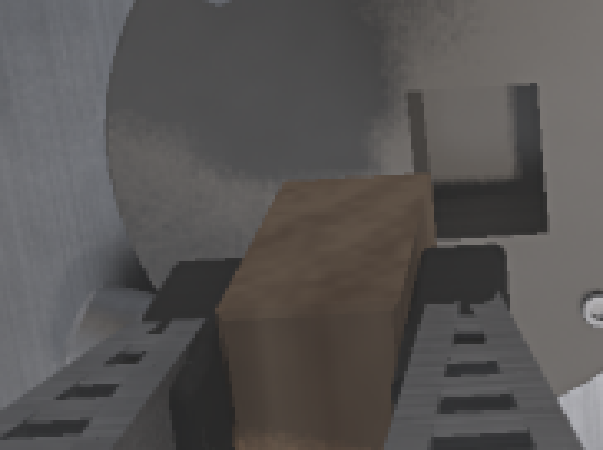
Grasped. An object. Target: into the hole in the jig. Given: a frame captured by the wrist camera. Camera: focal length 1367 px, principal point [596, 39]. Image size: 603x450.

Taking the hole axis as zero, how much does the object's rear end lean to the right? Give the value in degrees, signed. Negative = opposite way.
1.0
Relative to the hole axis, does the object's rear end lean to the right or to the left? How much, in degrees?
Right, 1.0°
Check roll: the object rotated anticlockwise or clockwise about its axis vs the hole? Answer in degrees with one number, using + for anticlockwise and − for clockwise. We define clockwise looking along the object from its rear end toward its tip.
-0.8
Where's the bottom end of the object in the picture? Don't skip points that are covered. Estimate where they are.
[366, 258]
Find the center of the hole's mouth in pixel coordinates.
[478, 163]
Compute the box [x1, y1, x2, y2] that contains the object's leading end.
[291, 176, 438, 338]
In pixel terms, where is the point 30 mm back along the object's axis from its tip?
[319, 408]
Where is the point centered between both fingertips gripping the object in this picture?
[345, 308]
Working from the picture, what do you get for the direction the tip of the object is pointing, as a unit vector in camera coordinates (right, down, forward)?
[-0.03, -0.27, 0.96]
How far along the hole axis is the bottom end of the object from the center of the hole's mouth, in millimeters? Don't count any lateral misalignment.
35 mm
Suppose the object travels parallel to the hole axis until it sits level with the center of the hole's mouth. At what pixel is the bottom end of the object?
[405, 151]
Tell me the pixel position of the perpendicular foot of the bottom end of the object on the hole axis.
[456, 273]
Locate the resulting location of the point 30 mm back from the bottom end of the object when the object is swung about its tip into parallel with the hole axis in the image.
[314, 402]
